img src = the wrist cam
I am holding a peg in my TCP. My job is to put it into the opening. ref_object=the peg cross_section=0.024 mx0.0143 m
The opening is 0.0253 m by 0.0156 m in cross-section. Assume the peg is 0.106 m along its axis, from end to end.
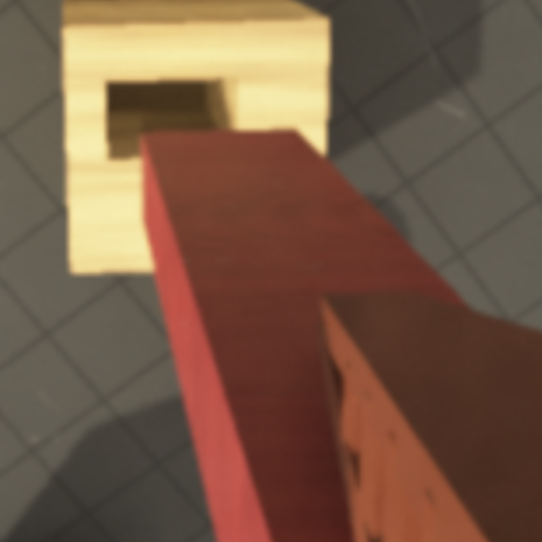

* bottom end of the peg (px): (218,174)
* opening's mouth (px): (171,119)
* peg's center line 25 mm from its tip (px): (245,224)
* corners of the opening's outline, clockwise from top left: (104,81), (238,77), (237,156), (106,160)
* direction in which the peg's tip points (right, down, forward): [-0.01, -0.24, 0.97]
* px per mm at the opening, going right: 5.2
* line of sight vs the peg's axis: 17°
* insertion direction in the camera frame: [-0.01, -0.25, 0.97]
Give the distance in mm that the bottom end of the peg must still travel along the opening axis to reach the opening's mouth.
Unclear when looking along the axis: about 34 to 55 mm. A look from the side would help.
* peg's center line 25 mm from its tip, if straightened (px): (245,226)
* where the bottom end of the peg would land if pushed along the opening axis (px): (189,119)
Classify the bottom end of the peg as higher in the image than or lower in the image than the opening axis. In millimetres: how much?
0.1 mm lower
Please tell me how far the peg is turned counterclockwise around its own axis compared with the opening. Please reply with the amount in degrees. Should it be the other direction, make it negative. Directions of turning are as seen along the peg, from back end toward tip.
0
